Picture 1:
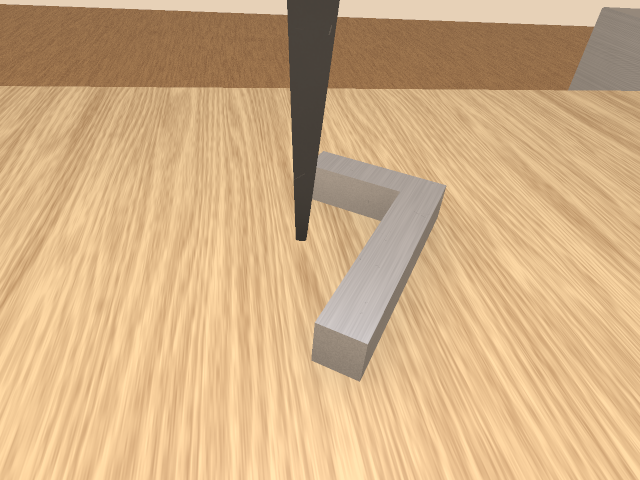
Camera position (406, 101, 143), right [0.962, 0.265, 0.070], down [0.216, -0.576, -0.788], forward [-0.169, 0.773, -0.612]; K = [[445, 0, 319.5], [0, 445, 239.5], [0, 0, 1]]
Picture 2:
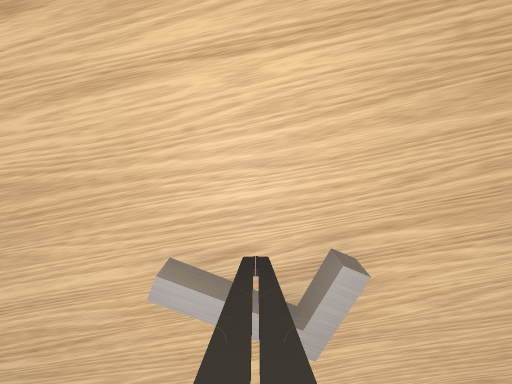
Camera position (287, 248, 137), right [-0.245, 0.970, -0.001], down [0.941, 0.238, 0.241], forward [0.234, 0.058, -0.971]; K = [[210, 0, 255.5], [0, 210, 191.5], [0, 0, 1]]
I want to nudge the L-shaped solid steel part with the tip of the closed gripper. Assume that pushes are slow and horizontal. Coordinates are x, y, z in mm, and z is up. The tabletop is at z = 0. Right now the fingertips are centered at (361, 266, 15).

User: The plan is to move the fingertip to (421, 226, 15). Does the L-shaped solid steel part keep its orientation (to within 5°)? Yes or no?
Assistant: No

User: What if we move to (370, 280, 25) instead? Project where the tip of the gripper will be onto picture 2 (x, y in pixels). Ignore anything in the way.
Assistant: (273, 285)

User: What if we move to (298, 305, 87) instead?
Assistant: (462, 238)
